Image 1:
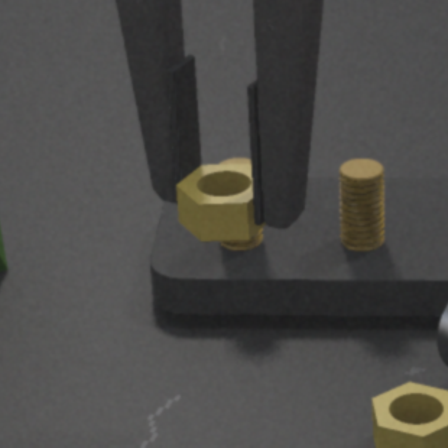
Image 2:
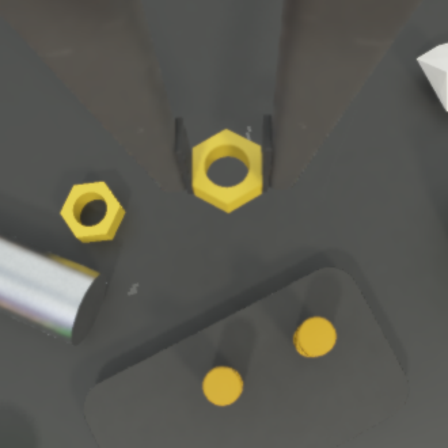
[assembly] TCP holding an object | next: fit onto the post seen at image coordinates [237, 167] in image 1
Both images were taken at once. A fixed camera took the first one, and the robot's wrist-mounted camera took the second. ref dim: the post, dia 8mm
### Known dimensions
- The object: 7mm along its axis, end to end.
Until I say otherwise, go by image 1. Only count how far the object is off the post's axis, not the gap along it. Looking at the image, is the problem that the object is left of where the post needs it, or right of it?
It's left of it.

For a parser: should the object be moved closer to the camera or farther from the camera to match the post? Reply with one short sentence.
It should be moved farther from the camera.

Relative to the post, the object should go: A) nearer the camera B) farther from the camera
B
